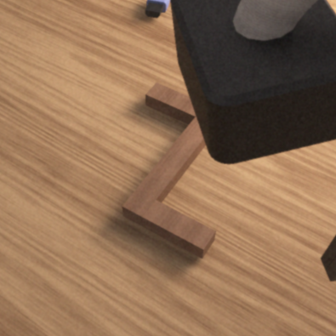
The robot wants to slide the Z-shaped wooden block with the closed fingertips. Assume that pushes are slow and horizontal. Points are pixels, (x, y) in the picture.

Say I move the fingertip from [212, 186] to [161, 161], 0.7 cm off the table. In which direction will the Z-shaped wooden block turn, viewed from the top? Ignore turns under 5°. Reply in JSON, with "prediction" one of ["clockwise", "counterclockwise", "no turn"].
{"prediction": "clockwise"}
